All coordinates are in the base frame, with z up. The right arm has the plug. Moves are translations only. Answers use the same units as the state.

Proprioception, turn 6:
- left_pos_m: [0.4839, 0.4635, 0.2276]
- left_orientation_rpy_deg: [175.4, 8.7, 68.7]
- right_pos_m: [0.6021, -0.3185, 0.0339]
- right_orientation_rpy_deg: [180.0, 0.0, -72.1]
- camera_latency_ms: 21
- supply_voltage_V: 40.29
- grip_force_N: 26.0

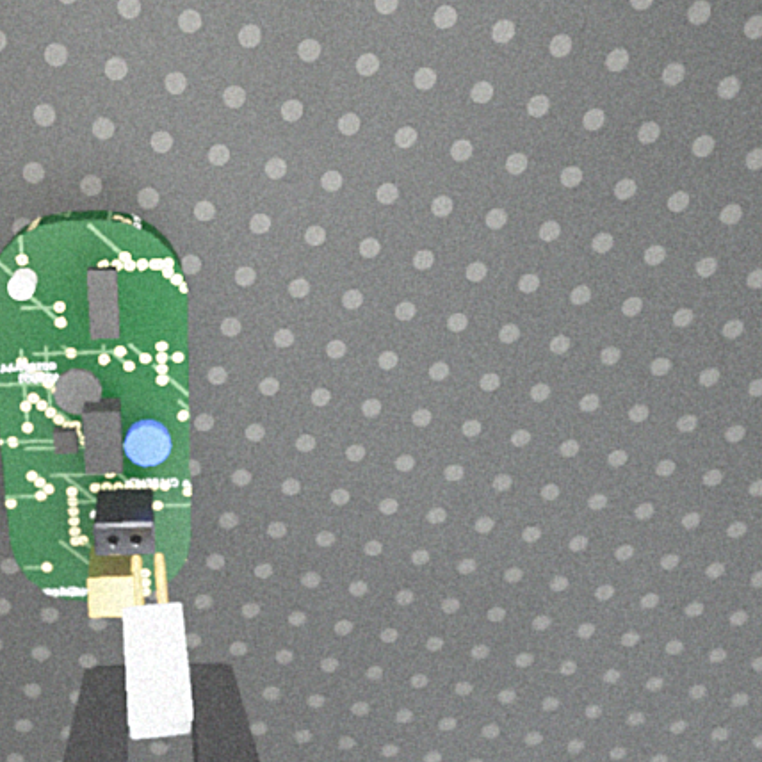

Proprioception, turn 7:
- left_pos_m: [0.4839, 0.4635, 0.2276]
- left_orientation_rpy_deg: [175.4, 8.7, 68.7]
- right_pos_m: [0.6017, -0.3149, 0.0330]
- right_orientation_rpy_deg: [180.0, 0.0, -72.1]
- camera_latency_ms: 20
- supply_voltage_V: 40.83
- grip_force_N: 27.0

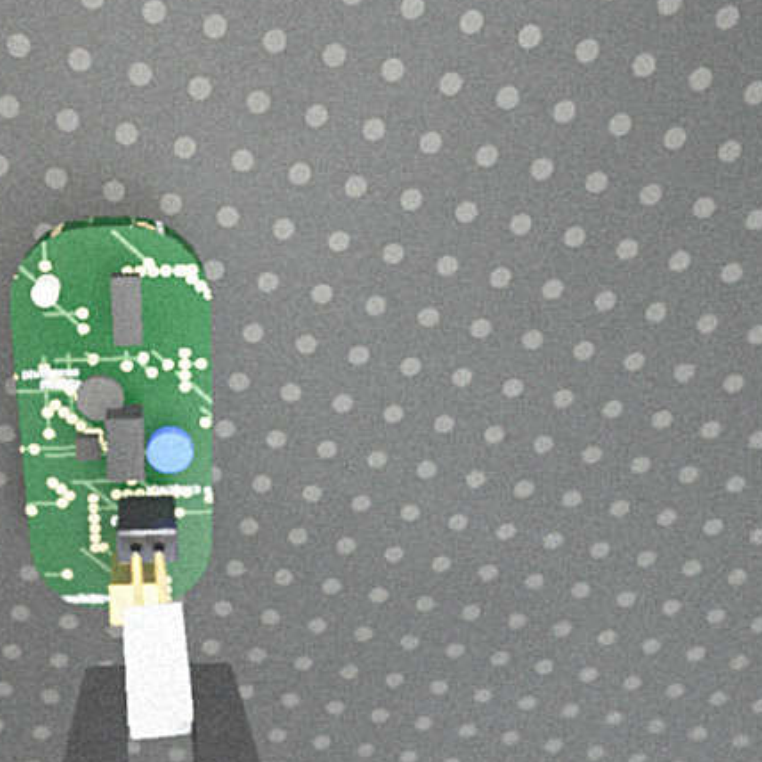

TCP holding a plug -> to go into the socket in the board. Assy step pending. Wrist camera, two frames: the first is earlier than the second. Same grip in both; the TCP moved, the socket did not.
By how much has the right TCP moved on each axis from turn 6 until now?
[-0.0004, 0.0036, -0.0009]
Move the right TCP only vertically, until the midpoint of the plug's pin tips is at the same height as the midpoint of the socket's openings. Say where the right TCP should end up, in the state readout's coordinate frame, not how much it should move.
[0.6017, -0.3149, 0.0325]
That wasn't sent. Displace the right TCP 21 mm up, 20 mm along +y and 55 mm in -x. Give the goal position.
[0.5467, -0.2949, 0.0540]
